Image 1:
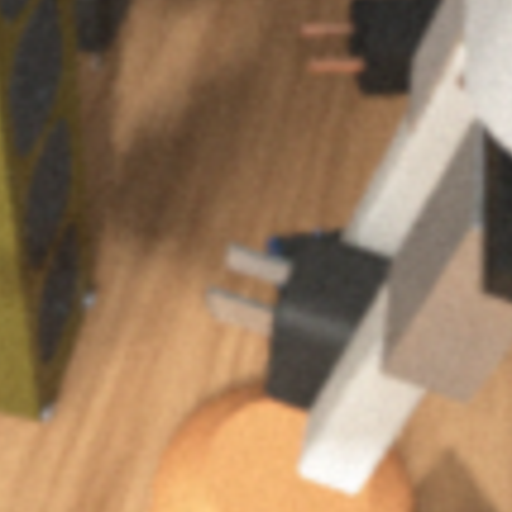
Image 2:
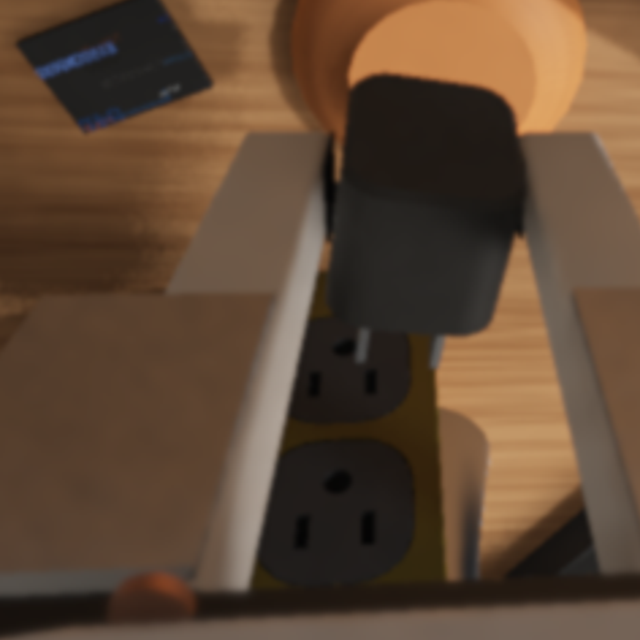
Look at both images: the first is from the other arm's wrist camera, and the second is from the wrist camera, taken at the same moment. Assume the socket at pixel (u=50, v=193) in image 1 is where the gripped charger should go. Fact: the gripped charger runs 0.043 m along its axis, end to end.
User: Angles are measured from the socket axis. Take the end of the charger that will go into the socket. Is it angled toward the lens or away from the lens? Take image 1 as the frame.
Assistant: Away from the lens
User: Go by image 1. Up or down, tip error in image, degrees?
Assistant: Up 7°
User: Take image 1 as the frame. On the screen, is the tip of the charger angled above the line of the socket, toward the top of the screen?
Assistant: Yes
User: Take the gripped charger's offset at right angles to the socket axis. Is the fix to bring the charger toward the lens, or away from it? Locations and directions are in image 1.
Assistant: Away from the lens, 3.3 mm.
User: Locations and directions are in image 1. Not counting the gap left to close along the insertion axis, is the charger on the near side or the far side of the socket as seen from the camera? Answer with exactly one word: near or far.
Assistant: near
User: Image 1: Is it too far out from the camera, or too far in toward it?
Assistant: Too far in toward the camera, 3.3 mm.
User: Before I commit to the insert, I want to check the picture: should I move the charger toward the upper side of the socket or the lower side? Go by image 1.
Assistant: Move it toward the upper side in the picture.
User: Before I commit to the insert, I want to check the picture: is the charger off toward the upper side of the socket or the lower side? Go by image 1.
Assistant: It's off toward the lower side in the picture.
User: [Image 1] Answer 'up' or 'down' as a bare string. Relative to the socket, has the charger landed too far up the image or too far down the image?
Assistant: down
